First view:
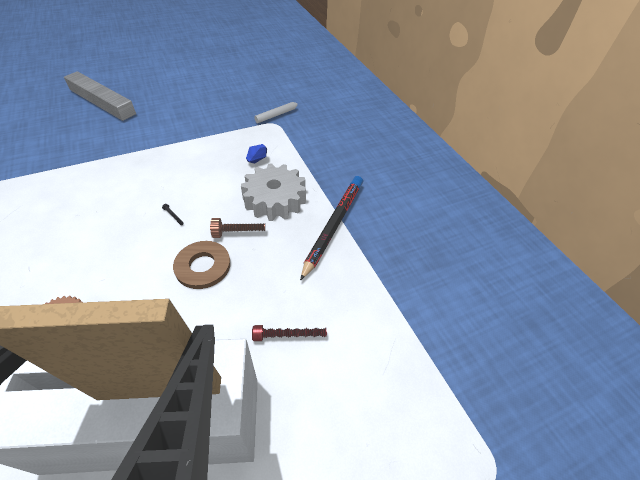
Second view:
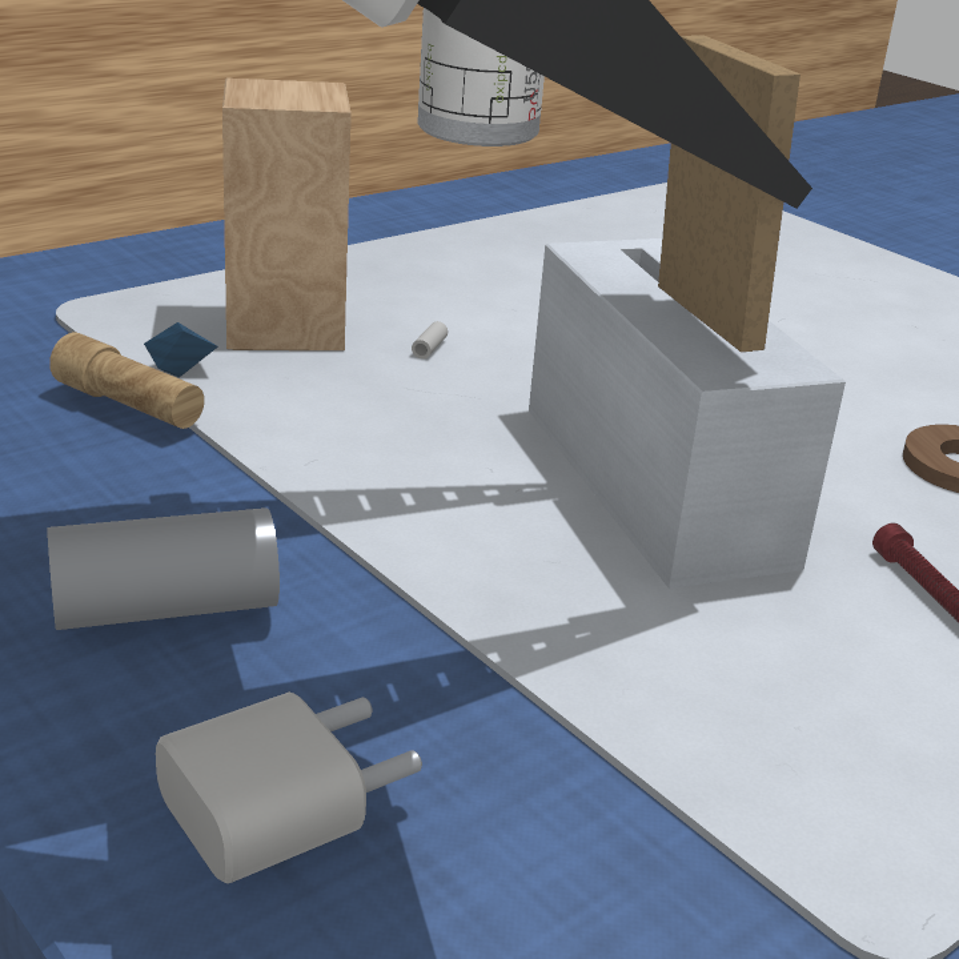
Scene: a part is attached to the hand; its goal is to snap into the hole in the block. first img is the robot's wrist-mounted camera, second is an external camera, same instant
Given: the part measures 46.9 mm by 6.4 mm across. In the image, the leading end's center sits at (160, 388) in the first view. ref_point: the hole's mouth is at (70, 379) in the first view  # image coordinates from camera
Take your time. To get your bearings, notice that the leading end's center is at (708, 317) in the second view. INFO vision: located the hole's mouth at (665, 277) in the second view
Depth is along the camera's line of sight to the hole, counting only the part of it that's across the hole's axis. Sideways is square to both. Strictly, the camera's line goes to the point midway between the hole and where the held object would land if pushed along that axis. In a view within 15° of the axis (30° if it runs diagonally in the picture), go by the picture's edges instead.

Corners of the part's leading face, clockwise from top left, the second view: (657, 287), (679, 285), (764, 350), (740, 352)
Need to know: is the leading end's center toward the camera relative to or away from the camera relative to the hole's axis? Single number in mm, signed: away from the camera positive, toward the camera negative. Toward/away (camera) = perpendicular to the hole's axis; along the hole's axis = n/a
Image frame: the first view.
-34.8
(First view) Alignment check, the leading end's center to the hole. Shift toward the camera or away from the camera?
Away
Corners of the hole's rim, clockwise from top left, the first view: (13, 373), (132, 368), (128, 385), (4, 391)
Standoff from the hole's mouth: 4.7 mm
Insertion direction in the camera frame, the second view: [-0.07, 0.87, 0.49]
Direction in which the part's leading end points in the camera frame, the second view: [-0.03, 0.89, 0.46]
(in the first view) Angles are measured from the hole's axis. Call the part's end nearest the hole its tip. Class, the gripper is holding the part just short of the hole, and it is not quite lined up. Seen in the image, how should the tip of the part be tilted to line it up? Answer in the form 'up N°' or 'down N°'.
down 3°
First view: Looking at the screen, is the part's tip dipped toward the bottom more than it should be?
No
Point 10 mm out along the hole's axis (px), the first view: (58, 370)
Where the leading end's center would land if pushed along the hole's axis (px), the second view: (705, 334)
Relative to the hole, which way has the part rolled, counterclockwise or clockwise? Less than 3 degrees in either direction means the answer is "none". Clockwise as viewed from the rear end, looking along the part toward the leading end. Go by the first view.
none
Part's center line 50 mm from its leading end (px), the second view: (729, 118)
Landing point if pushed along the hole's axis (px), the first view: (163, 392)
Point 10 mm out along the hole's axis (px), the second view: (670, 243)
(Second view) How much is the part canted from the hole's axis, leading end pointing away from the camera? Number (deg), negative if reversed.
-1
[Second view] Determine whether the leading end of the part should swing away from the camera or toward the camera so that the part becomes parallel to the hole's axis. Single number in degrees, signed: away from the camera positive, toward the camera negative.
1
